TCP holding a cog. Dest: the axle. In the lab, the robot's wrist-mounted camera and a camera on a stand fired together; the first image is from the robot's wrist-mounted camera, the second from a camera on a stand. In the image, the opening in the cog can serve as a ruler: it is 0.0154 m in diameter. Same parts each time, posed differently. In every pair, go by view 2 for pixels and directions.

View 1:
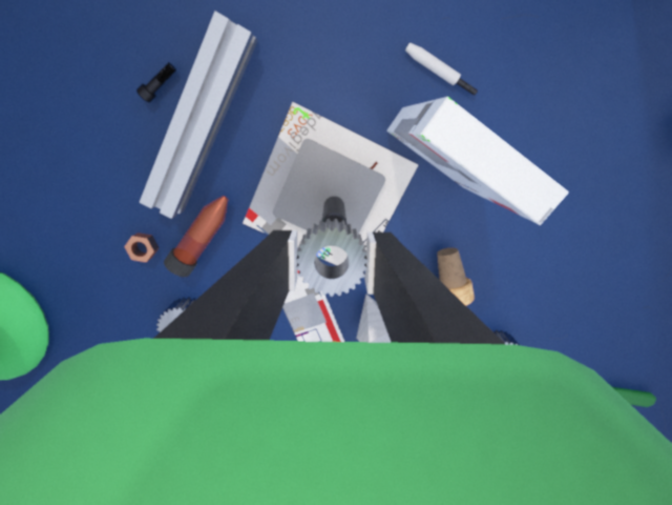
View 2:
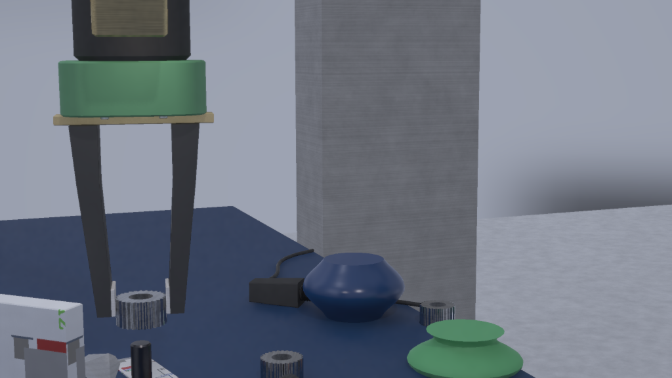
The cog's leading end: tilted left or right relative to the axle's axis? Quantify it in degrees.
0.0°

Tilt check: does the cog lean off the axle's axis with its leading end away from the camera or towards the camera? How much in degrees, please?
0.0°

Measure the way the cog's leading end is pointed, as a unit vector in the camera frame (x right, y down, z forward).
[0.00, 0.99, 0.14]

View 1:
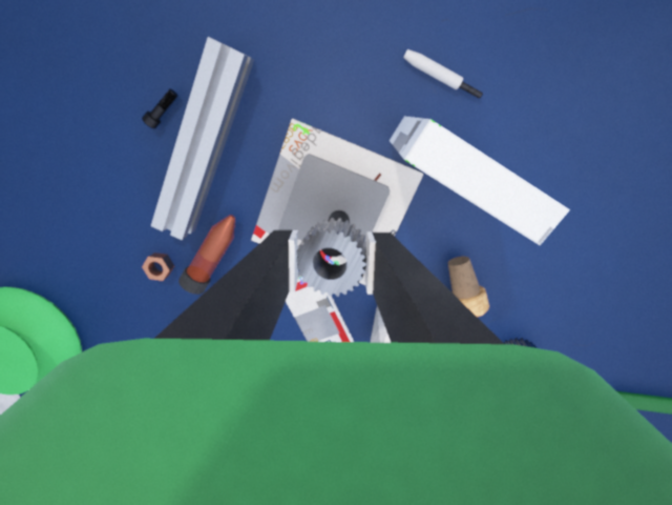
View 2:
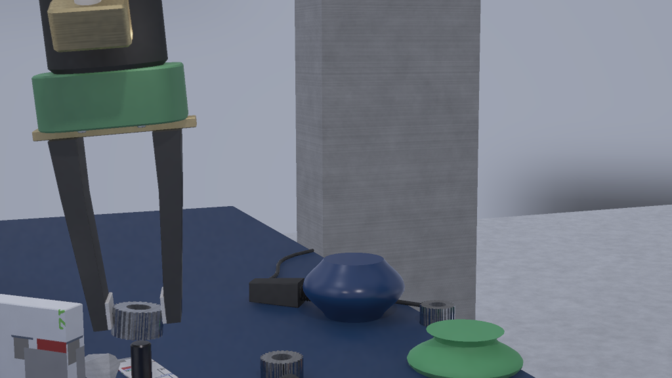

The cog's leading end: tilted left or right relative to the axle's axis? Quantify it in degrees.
Left, 5.1°

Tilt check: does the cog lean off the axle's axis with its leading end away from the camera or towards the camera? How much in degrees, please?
Towards, 1.8°

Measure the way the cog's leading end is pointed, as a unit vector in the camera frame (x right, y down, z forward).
[-0.08, 0.99, 0.09]

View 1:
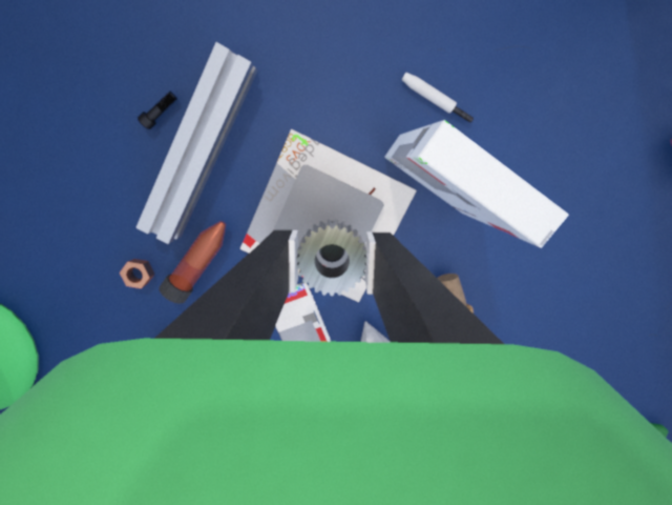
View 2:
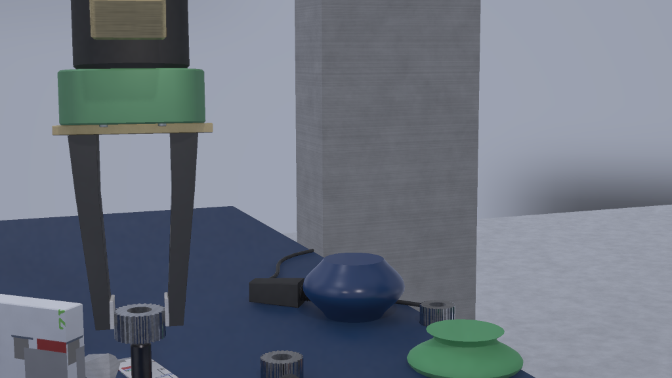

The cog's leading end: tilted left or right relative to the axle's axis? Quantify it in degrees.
0.0°

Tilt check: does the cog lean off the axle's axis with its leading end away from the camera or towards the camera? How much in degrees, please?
0.0°

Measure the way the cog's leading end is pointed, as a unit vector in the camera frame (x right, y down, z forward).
[0.00, 0.99, 0.14]
